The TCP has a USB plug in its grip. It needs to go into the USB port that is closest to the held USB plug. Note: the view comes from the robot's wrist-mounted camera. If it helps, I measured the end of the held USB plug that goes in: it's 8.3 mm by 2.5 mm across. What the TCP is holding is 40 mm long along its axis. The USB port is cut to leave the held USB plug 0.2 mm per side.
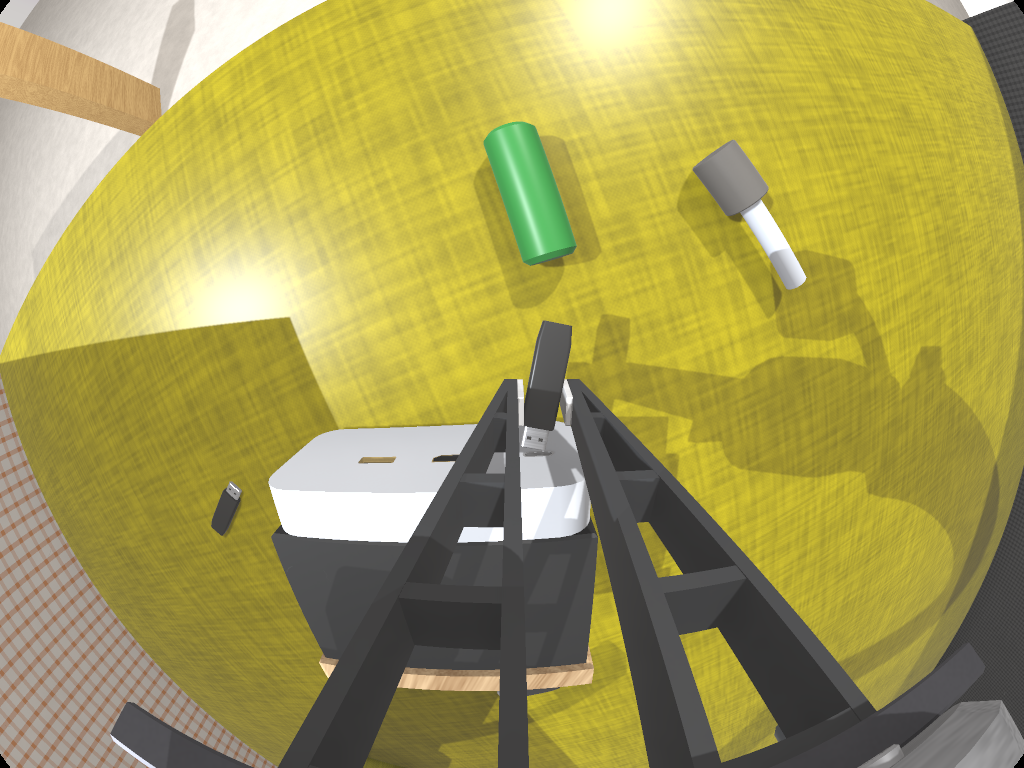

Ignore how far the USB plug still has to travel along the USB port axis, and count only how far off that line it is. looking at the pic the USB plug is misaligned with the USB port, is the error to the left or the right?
to the left

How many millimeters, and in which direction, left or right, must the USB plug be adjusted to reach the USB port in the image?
2 mm, right

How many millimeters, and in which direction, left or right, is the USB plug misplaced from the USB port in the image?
2 mm, left

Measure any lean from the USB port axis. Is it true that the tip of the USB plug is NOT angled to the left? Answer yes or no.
no

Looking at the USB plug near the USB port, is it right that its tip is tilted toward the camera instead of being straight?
Yes
